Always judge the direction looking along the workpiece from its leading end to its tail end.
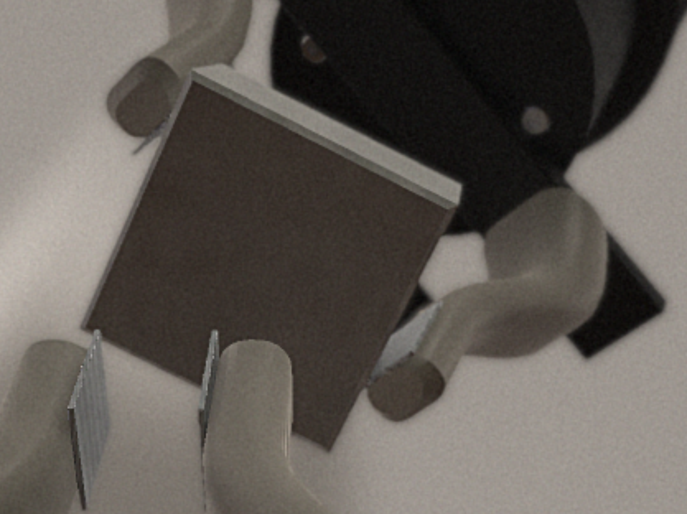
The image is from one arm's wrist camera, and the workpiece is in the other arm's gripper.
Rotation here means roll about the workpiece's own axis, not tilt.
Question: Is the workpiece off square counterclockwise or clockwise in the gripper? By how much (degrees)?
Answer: 23° counterclockwise
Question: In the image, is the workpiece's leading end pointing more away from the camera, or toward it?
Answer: toward
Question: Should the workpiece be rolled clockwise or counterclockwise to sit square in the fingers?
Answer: clockwise
